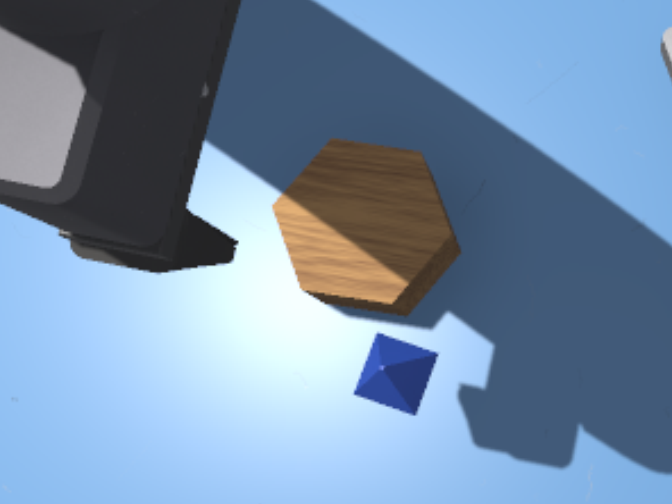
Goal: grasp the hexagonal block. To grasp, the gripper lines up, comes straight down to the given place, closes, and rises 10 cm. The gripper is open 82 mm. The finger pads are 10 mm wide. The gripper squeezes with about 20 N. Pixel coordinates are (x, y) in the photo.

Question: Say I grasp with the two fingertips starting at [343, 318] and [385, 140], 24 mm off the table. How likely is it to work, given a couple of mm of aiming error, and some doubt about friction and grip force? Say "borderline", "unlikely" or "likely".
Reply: likely
